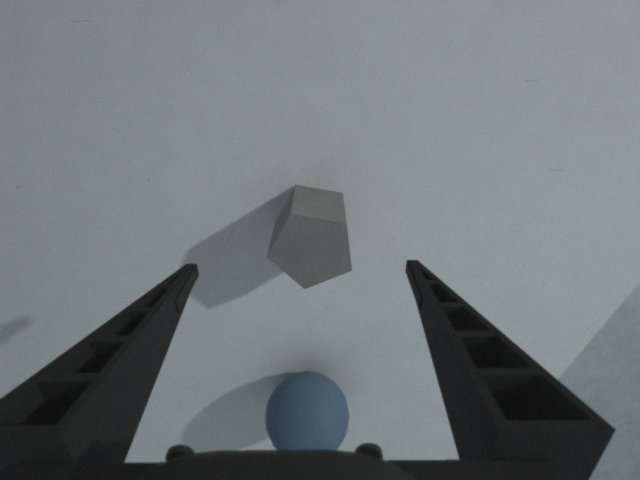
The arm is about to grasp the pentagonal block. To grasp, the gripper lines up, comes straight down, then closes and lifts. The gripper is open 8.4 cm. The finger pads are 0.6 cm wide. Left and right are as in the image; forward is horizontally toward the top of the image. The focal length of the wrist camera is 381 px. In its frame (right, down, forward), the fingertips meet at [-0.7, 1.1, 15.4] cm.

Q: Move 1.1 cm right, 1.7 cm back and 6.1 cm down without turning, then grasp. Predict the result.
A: It's held firmly, and lifts cleanly.
